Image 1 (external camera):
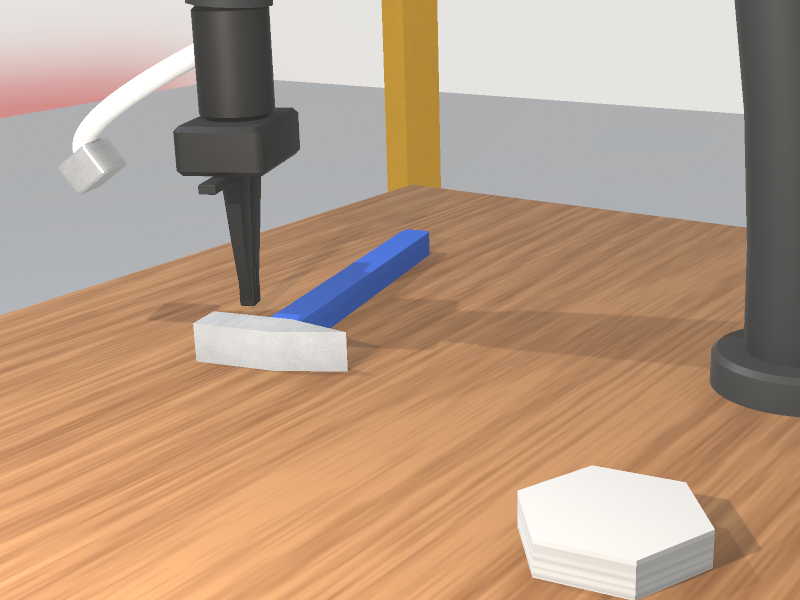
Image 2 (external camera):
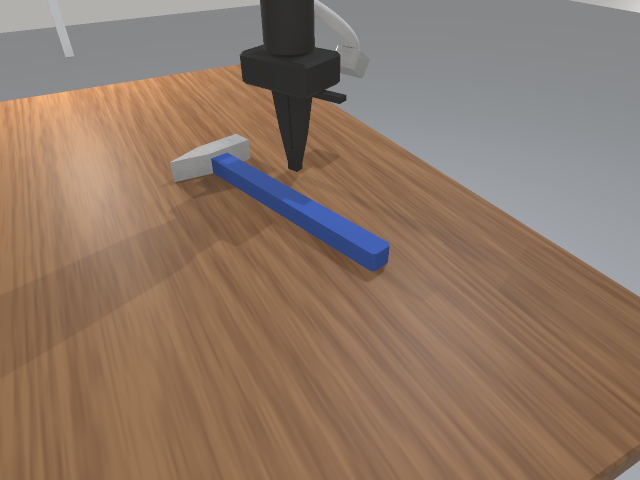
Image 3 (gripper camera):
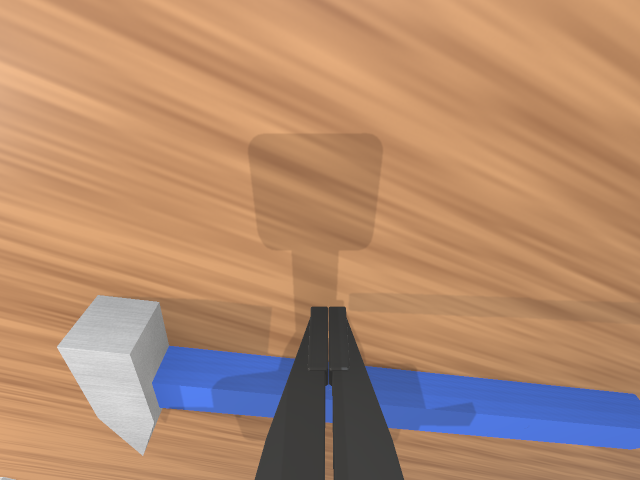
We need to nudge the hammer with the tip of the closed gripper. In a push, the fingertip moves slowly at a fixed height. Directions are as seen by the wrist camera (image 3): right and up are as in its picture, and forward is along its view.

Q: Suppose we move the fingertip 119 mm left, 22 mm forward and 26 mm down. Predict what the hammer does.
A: It slides, and turns counterclockwise by about 45° (seen from above).

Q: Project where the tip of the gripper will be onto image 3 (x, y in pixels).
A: [63, 361]

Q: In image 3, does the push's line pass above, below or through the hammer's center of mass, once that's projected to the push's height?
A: Above it
